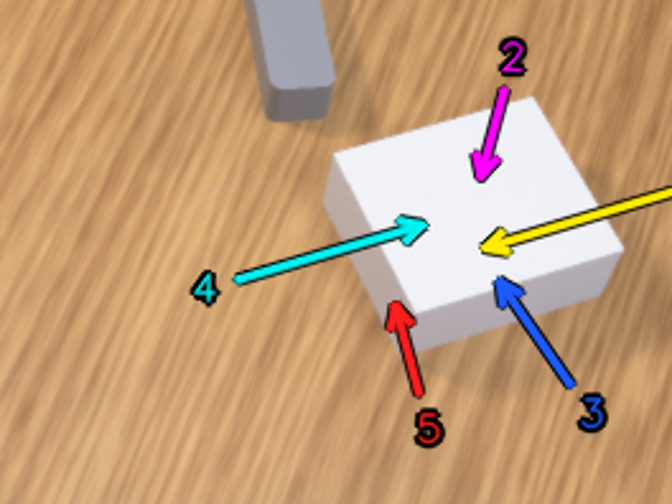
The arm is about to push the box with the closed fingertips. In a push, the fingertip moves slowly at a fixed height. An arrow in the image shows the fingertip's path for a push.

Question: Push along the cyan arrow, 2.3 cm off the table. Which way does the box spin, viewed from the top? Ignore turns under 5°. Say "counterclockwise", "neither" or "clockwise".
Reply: neither
